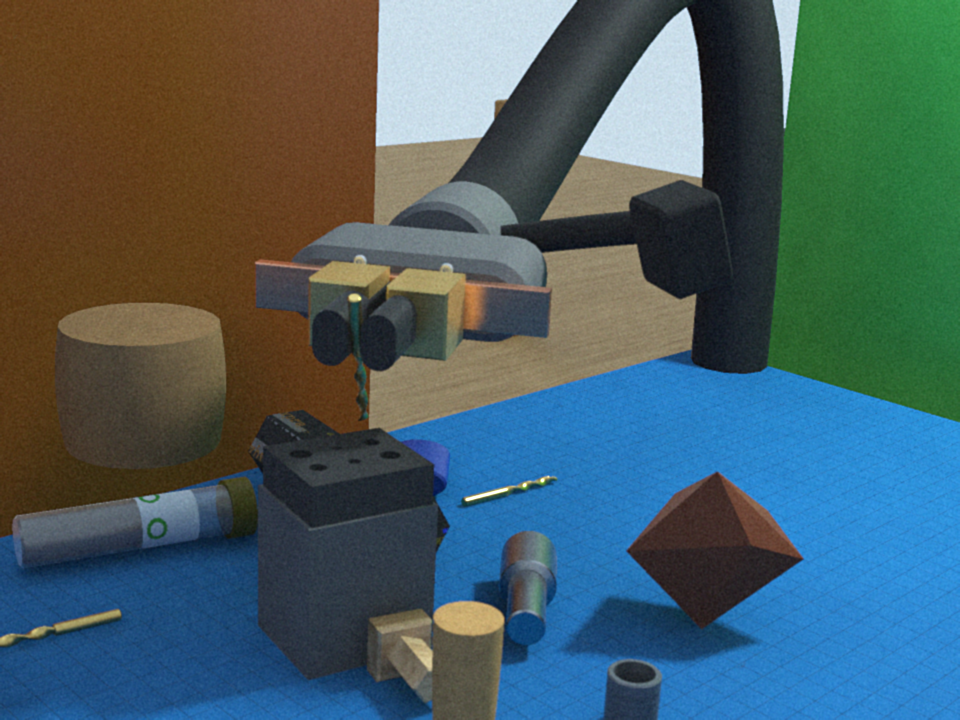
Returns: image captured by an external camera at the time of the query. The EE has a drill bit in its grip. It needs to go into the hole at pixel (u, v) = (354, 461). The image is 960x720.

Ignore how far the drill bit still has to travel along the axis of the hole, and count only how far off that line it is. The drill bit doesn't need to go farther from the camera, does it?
No, it doesn't.

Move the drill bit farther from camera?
No

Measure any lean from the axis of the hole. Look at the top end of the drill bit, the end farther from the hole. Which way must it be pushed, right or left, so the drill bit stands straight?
Right

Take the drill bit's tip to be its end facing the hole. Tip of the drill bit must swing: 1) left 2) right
1

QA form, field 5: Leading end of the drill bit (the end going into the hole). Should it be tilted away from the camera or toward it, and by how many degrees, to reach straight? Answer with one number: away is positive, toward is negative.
-23°

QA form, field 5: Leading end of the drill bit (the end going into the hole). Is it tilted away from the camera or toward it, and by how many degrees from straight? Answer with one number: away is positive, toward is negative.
23°

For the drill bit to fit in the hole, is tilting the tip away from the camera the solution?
No

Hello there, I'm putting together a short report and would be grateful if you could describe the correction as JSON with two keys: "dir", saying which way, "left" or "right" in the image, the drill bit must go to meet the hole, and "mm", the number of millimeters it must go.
{"dir": "left", "mm": 2.7}
